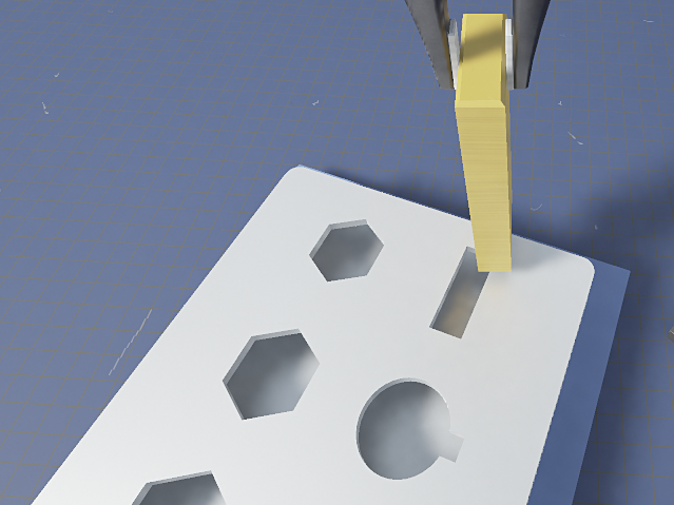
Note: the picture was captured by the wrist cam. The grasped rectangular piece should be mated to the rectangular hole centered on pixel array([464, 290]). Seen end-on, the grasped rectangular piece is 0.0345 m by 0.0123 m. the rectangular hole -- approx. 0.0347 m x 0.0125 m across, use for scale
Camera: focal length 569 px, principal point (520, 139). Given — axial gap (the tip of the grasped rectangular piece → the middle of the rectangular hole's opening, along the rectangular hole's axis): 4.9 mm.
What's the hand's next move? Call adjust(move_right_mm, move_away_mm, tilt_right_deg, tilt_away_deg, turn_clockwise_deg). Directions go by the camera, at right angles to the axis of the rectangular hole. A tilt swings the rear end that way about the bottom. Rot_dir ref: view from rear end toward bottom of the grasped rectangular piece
adjust(-13.7, -20.8, 2, 2, 20)
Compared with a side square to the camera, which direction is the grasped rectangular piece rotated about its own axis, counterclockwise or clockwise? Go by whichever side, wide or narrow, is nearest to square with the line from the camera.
Clockwise
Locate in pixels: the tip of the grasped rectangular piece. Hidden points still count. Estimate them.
(496, 231)
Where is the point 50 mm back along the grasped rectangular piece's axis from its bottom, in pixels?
(490, 156)
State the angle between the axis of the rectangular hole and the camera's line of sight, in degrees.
25°
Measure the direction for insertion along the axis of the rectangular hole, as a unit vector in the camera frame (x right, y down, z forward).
[-0.02, 0.64, 0.77]
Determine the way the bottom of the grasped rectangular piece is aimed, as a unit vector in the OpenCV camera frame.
[0.00, 0.61, 0.79]
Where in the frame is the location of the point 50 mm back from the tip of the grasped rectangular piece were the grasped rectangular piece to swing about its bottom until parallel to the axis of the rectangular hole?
(494, 152)
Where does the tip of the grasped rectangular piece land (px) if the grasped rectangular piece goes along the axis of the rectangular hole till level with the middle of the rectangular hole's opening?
(496, 237)
